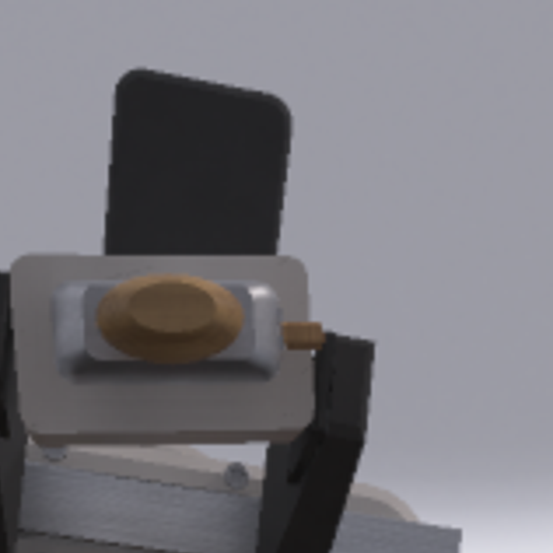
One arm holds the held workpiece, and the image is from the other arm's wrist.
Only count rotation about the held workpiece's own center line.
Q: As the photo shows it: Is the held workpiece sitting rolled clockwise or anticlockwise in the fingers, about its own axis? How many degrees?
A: 10° anticlockwise
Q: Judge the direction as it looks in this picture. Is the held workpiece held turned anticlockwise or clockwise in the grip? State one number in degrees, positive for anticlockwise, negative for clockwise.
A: 10
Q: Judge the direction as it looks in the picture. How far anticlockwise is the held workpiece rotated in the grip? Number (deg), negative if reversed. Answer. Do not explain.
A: 10
